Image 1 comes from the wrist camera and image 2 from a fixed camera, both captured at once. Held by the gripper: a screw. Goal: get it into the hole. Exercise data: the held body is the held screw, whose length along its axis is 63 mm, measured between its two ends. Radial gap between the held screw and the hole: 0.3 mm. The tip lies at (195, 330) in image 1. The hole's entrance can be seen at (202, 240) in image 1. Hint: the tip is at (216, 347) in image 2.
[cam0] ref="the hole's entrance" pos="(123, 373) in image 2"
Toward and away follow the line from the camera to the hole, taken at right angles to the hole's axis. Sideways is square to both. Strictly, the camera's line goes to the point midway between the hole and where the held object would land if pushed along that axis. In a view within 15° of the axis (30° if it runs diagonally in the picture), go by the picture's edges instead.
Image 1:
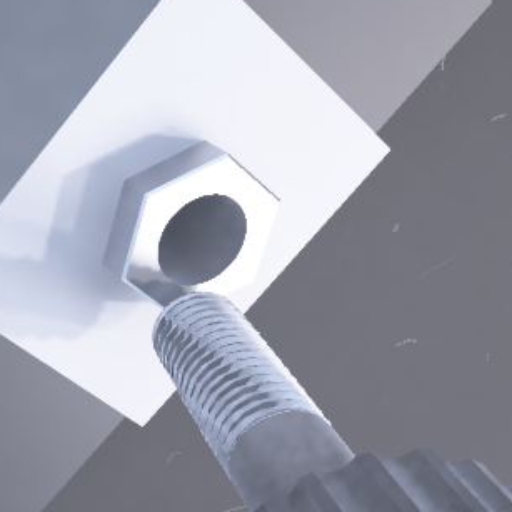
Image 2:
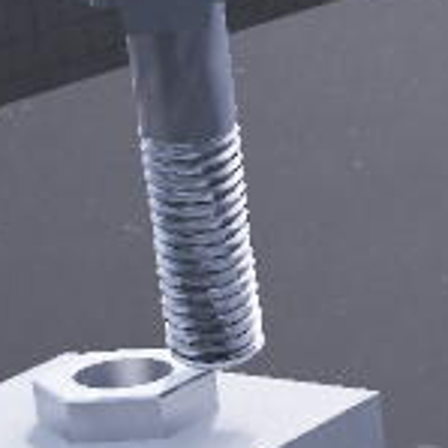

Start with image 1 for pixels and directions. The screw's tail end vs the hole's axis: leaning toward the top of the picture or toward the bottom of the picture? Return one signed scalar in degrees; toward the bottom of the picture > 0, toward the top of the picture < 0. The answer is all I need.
8
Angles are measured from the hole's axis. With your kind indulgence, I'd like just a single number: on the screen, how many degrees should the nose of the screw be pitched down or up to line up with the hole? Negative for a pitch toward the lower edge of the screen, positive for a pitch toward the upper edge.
-8°
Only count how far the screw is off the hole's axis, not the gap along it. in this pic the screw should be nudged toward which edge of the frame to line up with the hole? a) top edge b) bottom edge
a
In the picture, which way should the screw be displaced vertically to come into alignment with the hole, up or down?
Up
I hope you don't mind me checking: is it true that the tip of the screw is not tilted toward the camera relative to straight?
Yes
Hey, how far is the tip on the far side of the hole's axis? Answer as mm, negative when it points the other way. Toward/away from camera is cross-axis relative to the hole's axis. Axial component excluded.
7.1
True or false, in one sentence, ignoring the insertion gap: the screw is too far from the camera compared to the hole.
True, it is too far from the camera.
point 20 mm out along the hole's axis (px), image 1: (296, 306)
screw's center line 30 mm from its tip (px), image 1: (279, 452)
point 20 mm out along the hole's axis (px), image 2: (103, 216)
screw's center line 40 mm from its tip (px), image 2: (178, 52)
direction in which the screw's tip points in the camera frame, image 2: [0.03, 0.79, 0.61]
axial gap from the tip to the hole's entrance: 2.2 mm
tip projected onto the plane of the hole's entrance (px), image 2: (217, 363)
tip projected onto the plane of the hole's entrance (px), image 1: (186, 322)
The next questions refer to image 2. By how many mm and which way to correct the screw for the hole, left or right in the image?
11.8 mm left
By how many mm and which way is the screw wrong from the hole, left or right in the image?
11.8 mm right
